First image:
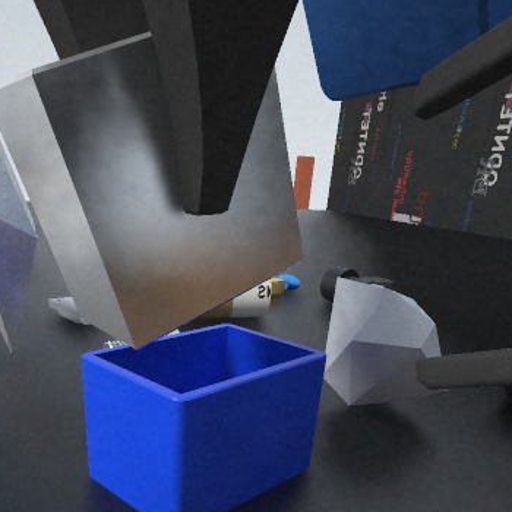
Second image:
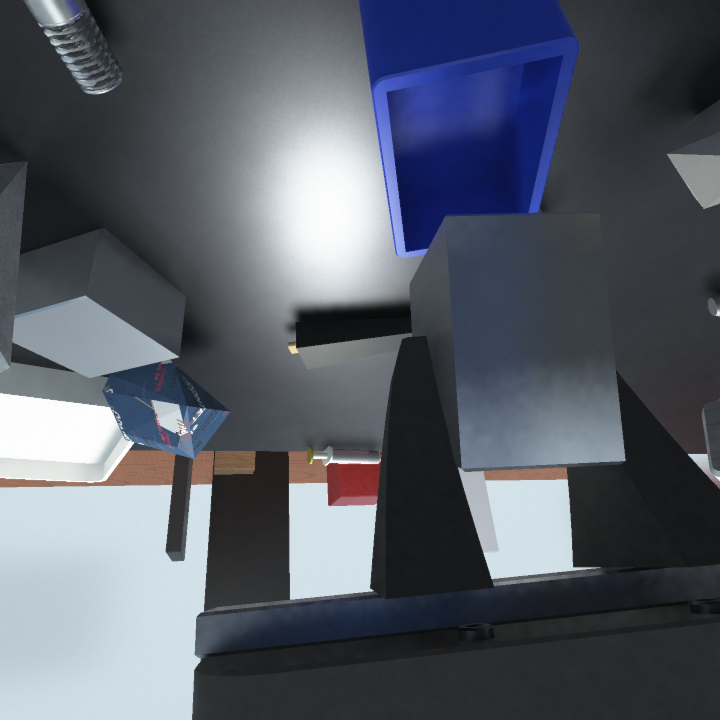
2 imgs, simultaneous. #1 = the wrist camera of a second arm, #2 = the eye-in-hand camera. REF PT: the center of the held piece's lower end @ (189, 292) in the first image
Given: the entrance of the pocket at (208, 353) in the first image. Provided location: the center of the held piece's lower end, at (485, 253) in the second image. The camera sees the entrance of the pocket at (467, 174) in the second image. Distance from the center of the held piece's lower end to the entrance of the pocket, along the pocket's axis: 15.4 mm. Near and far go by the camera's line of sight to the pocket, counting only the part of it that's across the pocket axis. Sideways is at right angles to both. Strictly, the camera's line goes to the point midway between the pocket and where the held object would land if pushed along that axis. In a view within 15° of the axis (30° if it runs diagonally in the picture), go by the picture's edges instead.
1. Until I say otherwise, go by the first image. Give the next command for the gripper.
Swing the held piece's rear end 17° right and 10° to the far side, pivoting on its leading end. Roll it 11° counterclockwise, as seen from its rear end. Shift the held piece 4.8 mm right and 6.5 mm to the far side. Then slide it straight in.

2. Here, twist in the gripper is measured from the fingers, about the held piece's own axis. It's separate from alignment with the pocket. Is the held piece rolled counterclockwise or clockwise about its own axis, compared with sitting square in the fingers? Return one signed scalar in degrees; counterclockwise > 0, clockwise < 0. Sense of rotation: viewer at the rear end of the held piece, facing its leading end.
1
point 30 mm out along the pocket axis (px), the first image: (215, 217)
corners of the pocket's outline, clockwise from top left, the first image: (93, 354), (227, 325), (316, 352), (180, 394)
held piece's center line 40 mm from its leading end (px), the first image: (125, 70)
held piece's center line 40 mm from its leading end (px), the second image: (499, 439)
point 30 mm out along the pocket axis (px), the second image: (496, 288)
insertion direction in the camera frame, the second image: [-0.08, -0.89, 0.45]
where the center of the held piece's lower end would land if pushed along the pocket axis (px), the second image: (472, 200)
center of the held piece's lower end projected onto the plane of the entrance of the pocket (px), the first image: (187, 361)

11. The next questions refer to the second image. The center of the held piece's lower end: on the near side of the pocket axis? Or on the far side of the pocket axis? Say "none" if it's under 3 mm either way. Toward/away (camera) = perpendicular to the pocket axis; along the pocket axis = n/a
far side

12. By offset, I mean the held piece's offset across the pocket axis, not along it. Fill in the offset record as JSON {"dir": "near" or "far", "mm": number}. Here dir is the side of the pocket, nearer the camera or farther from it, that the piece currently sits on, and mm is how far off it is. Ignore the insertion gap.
{"dir": "far", "mm": 8.1}
